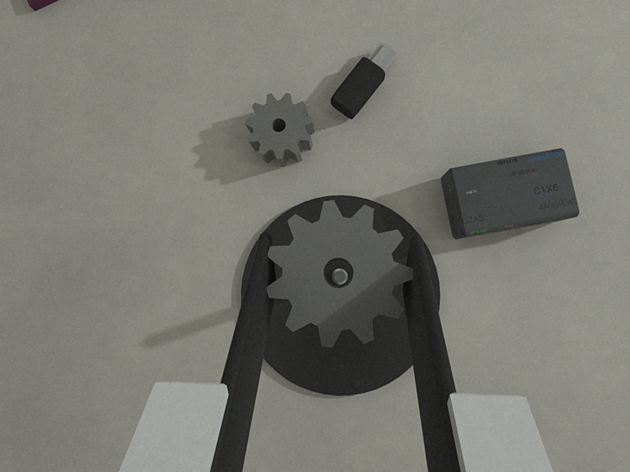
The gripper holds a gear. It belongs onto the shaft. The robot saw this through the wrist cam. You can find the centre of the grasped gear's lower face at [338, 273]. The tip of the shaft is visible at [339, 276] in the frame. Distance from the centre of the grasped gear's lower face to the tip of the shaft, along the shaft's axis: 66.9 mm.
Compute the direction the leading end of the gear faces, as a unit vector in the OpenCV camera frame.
[0.05, 0.10, 0.99]
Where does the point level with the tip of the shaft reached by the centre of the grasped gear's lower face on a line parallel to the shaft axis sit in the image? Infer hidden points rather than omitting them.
[338, 273]
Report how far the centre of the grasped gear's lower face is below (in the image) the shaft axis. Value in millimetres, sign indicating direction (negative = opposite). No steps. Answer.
-1.3
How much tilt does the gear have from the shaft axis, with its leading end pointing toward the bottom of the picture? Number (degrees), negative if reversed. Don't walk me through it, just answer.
0.0
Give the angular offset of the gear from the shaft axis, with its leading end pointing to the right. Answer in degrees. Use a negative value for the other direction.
0.0
